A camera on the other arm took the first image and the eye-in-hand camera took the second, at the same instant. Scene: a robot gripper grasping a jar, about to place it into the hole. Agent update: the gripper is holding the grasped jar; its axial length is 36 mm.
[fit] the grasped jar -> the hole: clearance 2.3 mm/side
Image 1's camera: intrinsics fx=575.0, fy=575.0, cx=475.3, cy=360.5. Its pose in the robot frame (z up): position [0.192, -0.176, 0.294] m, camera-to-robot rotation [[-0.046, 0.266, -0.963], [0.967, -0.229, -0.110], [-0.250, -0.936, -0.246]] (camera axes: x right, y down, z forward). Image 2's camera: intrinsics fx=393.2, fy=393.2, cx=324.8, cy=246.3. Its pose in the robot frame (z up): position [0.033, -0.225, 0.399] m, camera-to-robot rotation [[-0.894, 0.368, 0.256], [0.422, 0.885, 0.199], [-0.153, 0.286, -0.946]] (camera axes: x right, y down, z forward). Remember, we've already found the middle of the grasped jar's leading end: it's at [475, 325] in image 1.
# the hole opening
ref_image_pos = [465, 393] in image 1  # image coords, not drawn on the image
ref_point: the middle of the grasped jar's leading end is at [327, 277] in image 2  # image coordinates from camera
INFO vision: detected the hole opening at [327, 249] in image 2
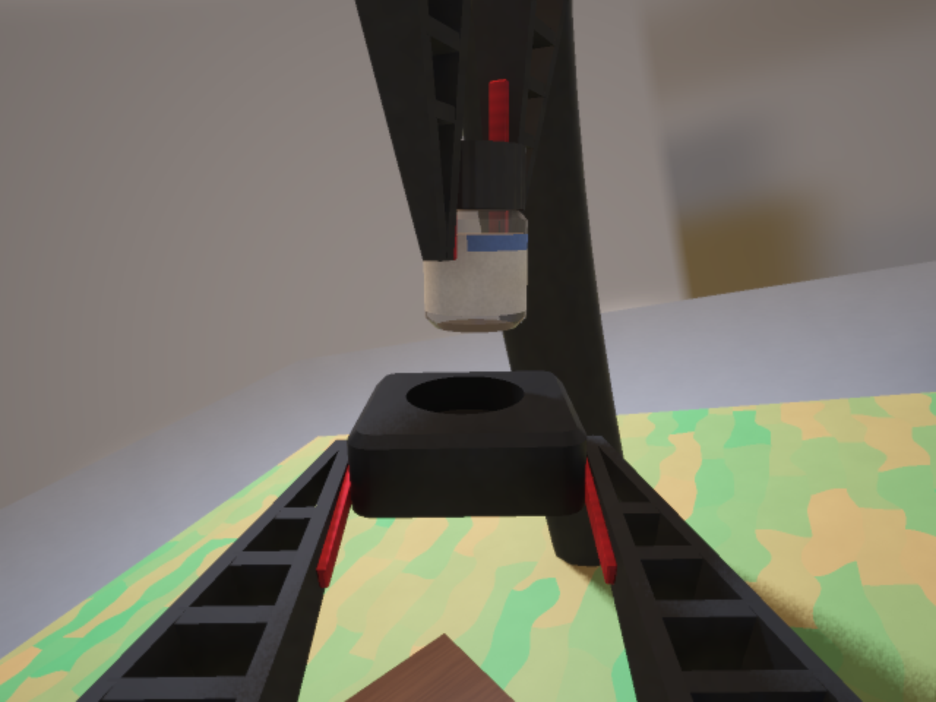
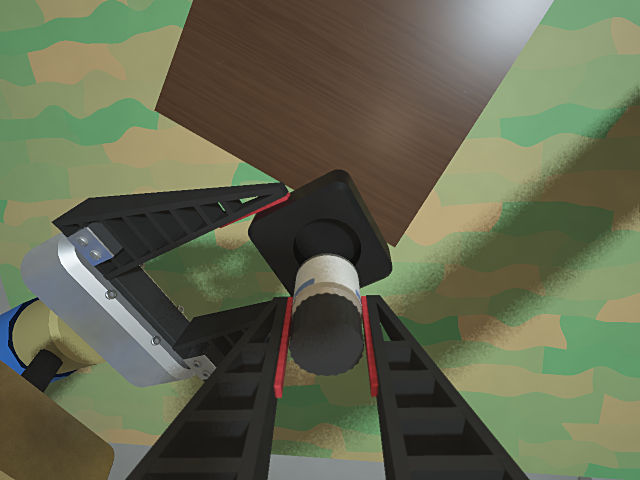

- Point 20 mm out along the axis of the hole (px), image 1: [463, 303]
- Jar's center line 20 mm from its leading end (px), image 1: [475, 229]
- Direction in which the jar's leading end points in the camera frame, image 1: [0.00, 0.97, 0.23]
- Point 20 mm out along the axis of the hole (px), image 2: [324, 278]
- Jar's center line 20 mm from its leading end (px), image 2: [326, 312]
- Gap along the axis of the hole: 15.4 mm
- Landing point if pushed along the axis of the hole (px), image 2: [329, 255]
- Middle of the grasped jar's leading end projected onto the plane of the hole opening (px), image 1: [476, 393]
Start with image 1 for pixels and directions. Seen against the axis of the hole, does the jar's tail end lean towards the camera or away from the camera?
Away
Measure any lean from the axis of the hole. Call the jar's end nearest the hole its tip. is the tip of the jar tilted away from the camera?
no
